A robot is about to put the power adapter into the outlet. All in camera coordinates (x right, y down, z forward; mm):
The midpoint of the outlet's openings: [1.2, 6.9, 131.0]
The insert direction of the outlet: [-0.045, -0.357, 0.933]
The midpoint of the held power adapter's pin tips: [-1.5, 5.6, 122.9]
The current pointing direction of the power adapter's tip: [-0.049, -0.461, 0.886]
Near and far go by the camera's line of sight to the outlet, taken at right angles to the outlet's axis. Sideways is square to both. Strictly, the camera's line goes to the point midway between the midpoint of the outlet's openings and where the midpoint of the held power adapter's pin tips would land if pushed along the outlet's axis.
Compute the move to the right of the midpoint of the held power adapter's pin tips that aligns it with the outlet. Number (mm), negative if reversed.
3
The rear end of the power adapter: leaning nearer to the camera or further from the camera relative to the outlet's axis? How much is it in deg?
further, 7°
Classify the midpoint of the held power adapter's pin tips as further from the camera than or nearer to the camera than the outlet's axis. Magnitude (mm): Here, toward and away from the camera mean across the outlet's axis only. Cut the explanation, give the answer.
nearer, 4 mm
